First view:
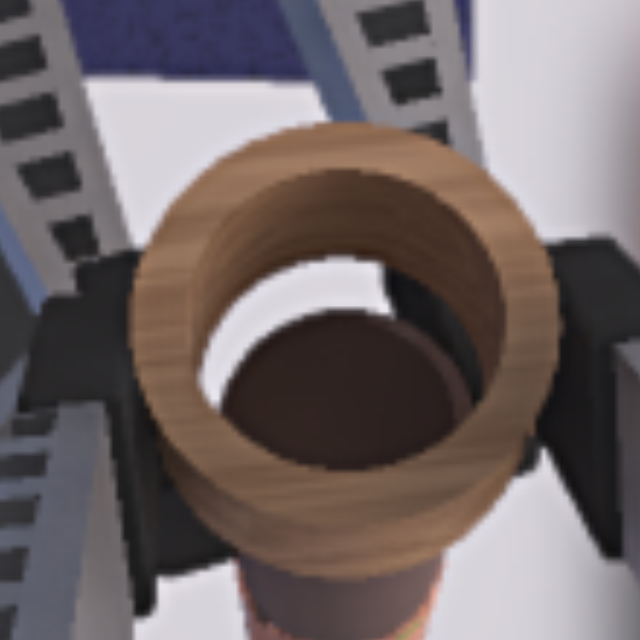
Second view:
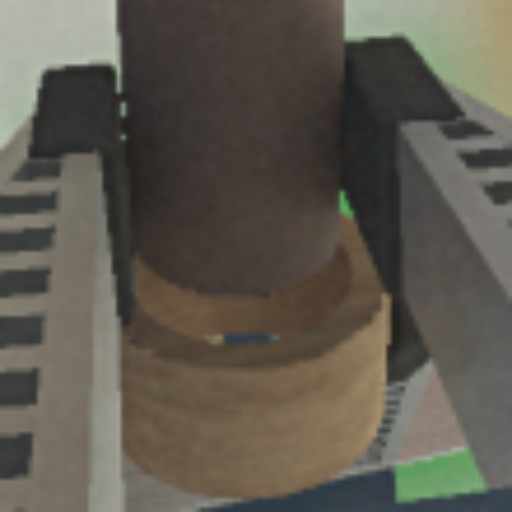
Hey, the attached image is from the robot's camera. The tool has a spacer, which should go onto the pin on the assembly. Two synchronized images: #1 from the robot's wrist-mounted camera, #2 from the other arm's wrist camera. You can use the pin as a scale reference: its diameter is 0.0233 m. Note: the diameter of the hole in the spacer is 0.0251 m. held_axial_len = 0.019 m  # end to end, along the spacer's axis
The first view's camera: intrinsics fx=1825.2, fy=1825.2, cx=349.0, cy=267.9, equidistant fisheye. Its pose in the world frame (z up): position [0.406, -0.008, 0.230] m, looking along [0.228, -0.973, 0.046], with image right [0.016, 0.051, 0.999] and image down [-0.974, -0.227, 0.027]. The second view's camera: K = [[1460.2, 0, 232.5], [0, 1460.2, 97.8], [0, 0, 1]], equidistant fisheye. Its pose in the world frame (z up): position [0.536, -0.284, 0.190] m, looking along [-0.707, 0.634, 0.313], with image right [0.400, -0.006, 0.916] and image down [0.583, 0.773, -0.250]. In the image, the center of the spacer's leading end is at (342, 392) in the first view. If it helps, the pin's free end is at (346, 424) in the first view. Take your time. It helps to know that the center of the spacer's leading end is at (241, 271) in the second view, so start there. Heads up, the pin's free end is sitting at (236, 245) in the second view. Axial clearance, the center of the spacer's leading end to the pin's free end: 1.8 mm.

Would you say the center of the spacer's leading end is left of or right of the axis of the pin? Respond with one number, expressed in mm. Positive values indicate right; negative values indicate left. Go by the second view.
0.5
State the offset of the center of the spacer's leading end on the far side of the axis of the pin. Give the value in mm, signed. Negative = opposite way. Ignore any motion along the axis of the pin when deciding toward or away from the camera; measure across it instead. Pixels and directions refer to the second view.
-2.4
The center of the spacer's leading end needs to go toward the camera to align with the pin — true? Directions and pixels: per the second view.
no
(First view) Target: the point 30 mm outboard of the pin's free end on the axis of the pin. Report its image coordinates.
(353, 304)
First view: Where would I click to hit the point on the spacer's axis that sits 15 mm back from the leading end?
(344, 334)
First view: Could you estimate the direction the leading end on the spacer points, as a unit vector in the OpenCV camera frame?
[-0.02, 0.37, 0.93]
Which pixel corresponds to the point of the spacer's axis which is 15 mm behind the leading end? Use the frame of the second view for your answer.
(243, 371)
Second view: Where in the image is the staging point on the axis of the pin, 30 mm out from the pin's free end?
(240, 437)
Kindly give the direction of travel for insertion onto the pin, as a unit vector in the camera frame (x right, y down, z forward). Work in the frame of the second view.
[-0.02, -0.86, -0.51]
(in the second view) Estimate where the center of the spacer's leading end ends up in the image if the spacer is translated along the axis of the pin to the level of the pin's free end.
(241, 258)
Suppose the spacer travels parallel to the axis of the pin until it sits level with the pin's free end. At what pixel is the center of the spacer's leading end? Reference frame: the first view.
(341, 398)
